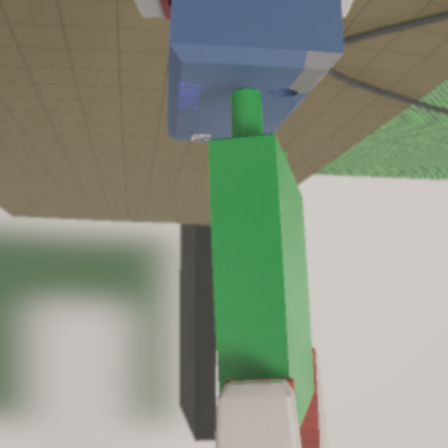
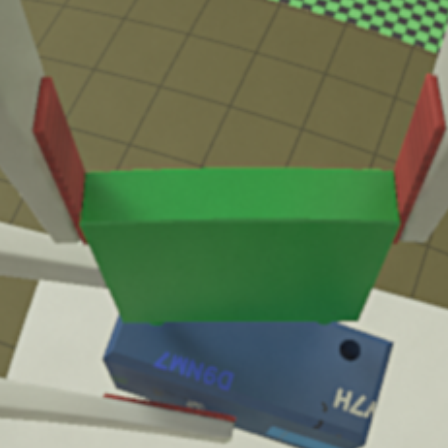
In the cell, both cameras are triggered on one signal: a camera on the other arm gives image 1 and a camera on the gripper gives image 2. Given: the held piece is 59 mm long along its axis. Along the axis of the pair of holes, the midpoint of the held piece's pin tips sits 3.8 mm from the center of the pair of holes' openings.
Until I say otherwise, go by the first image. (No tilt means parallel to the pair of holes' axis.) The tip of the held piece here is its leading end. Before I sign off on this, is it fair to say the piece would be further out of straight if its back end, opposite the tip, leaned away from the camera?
No
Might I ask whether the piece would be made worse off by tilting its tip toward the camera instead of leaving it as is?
No
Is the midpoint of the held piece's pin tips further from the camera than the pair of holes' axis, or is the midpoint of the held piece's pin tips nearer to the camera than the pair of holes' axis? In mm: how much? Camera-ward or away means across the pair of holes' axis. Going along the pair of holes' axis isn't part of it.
8.5 mm nearer
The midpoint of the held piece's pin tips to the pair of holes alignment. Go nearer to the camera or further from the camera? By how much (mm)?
8.5 mm further
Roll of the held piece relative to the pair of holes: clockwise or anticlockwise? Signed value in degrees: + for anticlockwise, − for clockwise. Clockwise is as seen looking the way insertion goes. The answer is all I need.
+18
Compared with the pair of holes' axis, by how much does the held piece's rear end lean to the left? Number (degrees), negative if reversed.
-3
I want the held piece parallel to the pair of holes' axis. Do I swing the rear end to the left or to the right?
Left
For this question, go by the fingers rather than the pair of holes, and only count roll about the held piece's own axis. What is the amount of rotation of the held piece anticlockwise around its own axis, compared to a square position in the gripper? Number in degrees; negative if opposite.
0
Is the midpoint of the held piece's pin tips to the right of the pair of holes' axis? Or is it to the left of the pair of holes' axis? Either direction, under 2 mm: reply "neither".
neither
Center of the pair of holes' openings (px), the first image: (264, 117)
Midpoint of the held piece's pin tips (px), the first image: (262, 126)
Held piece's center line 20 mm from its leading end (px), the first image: (268, 221)
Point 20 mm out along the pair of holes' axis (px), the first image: (264, 207)
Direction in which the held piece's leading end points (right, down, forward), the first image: [-0.05, -0.97, 0.24]
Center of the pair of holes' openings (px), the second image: (273, 324)
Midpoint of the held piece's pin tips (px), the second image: (240, 315)
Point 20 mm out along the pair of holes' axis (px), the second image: (284, 299)
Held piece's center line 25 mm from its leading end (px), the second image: (240, 273)
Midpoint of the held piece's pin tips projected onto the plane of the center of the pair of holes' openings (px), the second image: (239, 320)
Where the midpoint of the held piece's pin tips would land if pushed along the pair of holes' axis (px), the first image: (262, 108)
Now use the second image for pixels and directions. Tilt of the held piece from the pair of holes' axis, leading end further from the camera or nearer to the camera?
Nearer
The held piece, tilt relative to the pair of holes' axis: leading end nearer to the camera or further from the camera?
Nearer
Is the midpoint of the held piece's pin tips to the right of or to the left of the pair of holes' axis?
Left
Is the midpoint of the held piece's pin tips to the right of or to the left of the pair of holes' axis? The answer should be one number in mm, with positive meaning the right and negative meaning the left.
-8.3
